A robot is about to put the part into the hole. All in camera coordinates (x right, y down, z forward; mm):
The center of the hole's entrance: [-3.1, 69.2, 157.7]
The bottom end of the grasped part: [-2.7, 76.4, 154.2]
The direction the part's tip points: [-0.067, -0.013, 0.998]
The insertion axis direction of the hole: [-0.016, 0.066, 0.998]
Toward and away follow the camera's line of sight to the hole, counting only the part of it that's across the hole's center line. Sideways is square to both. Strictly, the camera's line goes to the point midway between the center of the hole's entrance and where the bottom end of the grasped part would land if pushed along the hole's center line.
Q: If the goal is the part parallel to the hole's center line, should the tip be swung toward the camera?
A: No
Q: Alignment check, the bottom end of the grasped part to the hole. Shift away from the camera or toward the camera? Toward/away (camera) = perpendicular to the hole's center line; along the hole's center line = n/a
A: Toward
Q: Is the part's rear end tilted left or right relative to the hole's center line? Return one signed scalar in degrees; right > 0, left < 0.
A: 3
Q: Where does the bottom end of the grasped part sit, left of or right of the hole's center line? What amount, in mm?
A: 0.5 mm right
